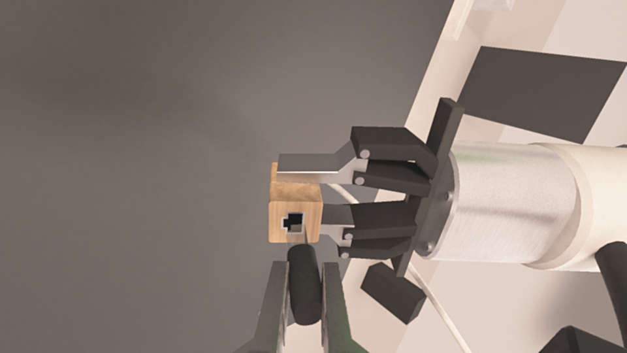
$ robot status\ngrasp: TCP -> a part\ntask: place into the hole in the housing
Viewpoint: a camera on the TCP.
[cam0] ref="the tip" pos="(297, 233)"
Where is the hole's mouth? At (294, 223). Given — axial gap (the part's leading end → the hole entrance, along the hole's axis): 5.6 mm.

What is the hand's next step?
Tilt the part's tail end 3 degrees to the left, pivoting on its tip. Roll it 3 degrees clockwise, as seen from its tail end. Shift the part 1.1 mm to the left and 1.7 mm toward the viewer. Then guide it straight in.
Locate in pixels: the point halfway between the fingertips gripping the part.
(305, 279)
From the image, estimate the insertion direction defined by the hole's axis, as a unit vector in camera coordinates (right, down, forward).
[-0.09, -0.53, 0.85]
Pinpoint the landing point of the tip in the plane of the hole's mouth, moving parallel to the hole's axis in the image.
(297, 225)
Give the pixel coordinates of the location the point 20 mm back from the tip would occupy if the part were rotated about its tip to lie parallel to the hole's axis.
(299, 266)
